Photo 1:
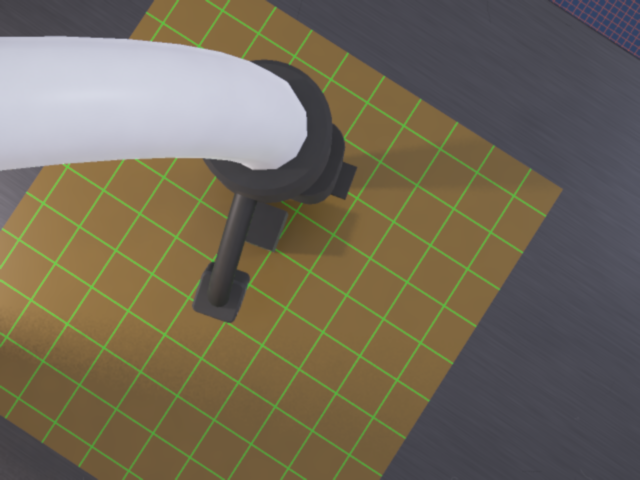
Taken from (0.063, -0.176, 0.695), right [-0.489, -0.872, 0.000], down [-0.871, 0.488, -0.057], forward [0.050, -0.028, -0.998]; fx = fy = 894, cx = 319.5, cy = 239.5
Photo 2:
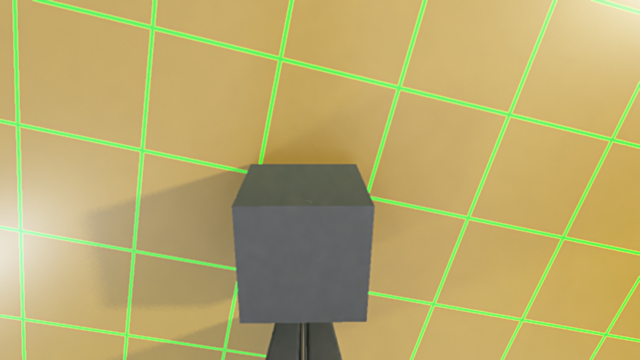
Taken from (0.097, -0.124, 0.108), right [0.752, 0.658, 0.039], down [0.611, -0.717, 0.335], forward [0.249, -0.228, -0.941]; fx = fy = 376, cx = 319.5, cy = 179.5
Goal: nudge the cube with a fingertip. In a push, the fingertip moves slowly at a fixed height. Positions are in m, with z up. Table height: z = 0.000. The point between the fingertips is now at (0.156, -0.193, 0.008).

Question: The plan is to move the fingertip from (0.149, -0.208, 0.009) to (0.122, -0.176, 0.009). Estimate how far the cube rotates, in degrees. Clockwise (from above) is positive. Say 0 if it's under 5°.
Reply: 19
